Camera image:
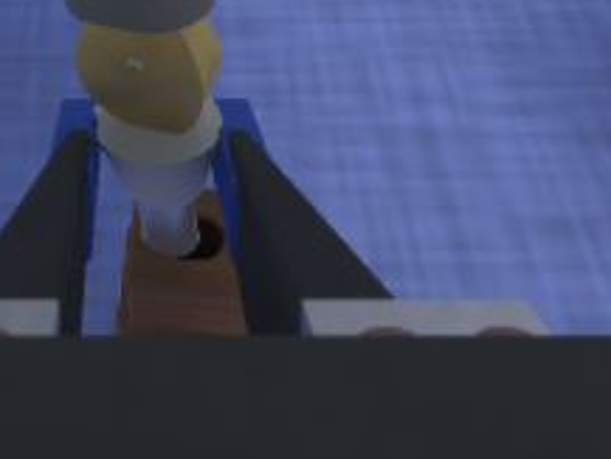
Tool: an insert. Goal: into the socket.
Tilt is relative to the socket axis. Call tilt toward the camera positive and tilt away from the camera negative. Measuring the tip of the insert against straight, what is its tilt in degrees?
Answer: +10°
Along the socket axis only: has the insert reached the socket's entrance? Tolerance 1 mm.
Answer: yes
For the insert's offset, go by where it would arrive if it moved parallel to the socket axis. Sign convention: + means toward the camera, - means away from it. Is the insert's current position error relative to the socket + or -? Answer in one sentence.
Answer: The error is +.
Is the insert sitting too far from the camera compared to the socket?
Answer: No
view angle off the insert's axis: 37 degrees
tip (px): [170, 238]
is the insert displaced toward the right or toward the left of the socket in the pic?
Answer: toward the left
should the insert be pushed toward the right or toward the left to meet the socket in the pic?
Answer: toward the right
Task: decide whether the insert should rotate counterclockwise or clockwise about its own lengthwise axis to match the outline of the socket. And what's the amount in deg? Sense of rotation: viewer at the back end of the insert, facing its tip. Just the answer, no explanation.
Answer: counterclockwise, 14 degrees
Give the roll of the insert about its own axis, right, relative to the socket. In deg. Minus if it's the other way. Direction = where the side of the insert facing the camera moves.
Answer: -14
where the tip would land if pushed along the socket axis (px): [170, 240]
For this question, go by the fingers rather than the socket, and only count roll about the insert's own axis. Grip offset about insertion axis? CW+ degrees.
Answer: +21°
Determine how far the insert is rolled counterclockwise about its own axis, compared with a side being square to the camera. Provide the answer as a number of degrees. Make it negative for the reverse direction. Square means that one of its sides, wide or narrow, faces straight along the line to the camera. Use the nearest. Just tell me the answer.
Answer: -25
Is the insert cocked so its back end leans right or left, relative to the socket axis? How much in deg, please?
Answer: left, 4 degrees
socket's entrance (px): [193, 236]
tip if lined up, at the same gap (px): [193, 234]
